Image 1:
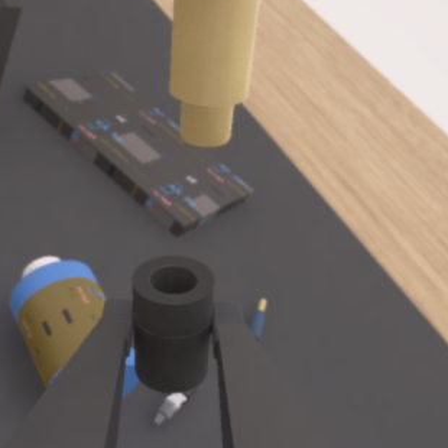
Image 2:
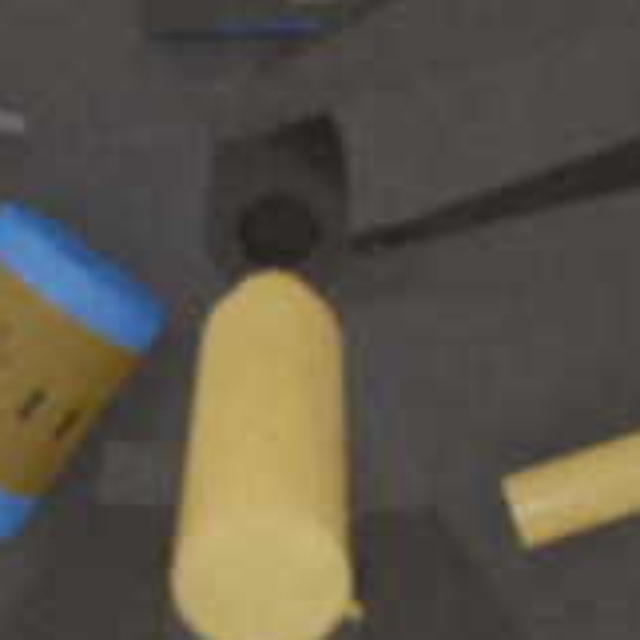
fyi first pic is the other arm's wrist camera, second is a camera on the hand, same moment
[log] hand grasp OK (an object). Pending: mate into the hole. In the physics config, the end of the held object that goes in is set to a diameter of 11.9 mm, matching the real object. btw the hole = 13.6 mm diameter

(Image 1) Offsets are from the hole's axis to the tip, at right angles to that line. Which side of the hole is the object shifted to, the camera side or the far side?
The camera side, 2 mm.
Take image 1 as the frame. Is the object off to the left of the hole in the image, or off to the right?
It's off to the right.
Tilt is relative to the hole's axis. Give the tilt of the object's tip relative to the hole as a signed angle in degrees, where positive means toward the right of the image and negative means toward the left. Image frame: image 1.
-2°
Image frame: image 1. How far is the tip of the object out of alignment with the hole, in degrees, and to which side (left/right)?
2 degrees, left
